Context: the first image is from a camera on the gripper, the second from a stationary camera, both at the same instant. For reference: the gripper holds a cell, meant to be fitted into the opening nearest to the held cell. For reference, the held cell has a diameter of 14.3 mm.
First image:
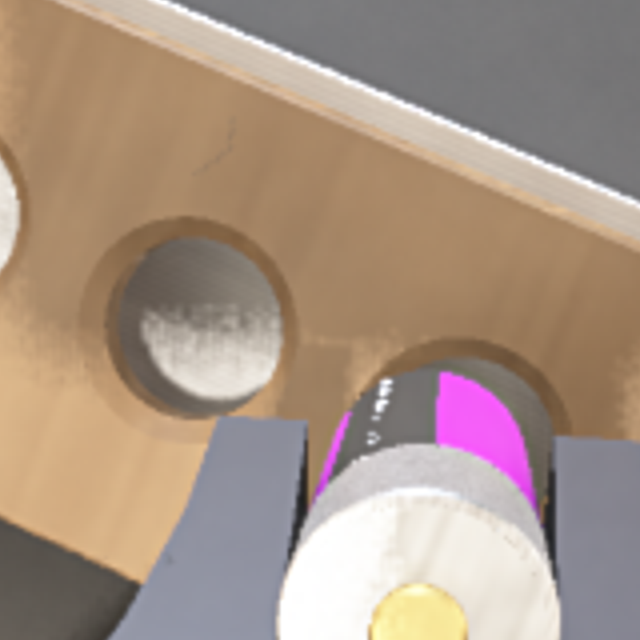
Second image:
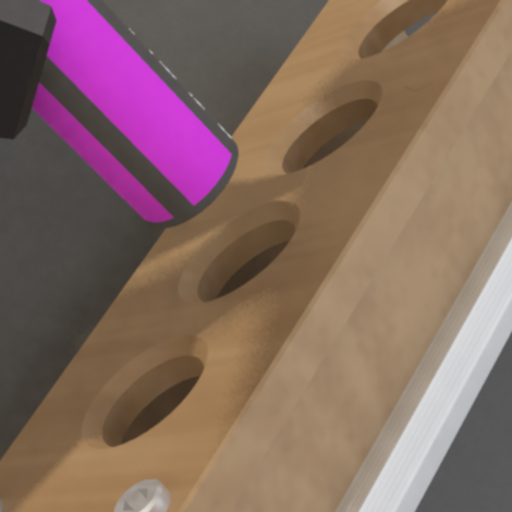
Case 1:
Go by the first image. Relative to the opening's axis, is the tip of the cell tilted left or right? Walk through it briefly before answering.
Tip at (428, 466)
50 mm back along its center line: (418, 630)
If it were straight, that would be at (255, 618)
The difference has a component of 160.3 px right
At about 19.47 px/mm, that's 160.3 / 19.47 = 8.2 mm
Its back end leans asin(8.2 / 50) = 9° that way, so its tip points left
=> left

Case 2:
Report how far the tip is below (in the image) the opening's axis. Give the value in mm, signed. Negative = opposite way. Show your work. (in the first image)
Tip at (428, 466), opening at (459, 453)
Gap along the axis ≈ 10.6 mm
Pushed straight in, it lands at (452, 445)
Its miss has a component of 7.7 px up in the image
Scale that way ≈ 12.71 px/mm
Offset = 7.7 / 12.71 = 0.6 mm
=> -0.6

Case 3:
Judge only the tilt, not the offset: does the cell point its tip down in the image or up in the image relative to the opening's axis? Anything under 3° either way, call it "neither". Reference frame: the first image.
neither
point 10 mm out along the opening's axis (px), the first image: (437, 473)
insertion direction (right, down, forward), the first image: [0.19, -0.11, 0.98]
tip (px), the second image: (192, 183)
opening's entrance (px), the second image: (238, 251)
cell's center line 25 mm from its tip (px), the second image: (58, 45)
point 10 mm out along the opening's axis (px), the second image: (190, 192)
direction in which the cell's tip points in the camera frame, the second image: [0.65, 0.59, 0.47]
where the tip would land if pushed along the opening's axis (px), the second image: (242, 246)
